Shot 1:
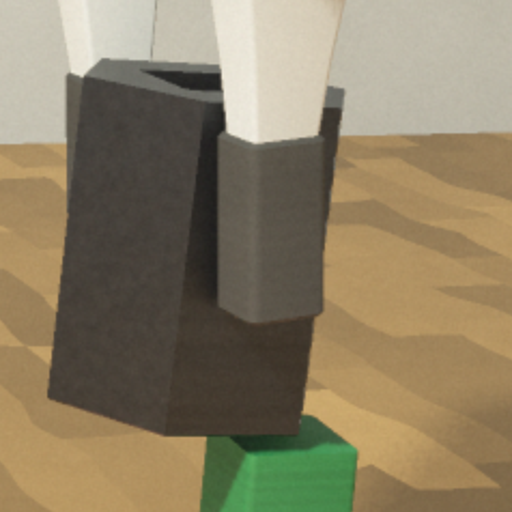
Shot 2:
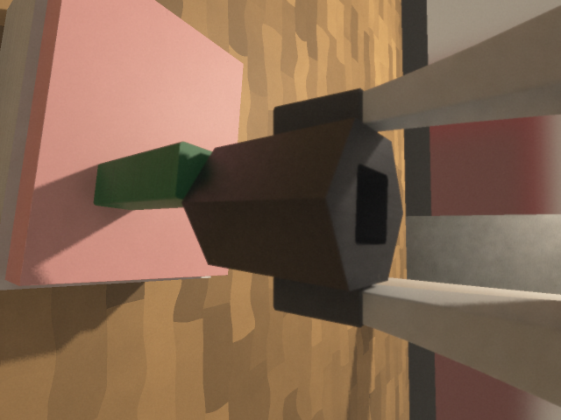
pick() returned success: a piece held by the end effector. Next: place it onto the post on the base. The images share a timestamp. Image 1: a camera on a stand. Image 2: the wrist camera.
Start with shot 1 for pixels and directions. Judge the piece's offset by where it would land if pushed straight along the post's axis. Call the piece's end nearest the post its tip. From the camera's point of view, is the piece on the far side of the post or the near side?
The far side

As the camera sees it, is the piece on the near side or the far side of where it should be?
the far side

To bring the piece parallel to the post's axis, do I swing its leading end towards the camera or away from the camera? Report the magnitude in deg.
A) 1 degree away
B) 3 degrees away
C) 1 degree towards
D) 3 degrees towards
B

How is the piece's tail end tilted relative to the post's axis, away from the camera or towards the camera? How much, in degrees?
Away, 3 degrees

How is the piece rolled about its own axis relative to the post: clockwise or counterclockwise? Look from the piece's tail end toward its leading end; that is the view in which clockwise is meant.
Counterclockwise

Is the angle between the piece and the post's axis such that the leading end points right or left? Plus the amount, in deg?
Left, 2 degrees

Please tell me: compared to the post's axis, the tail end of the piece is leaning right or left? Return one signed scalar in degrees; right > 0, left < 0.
2

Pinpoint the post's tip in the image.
(282, 434)

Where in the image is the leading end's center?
(177, 400)

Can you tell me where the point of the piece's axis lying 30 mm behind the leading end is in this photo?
(211, 130)

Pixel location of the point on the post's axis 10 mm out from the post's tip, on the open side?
(290, 345)

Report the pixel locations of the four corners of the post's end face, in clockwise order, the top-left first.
(205, 417), (311, 414), (361, 452), (251, 456)

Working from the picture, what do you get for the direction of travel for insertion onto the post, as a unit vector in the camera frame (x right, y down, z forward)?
[-0.06, 0.98, 0.21]

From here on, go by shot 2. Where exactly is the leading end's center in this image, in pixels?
(235, 208)

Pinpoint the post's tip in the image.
(201, 175)

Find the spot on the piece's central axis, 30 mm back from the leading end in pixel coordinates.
(345, 207)

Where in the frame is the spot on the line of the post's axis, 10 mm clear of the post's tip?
(232, 170)

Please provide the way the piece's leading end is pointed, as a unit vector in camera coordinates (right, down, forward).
[-0.76, 0.00, 0.65]

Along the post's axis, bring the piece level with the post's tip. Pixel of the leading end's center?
(230, 208)

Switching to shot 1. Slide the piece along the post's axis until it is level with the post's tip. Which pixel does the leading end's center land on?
(176, 417)
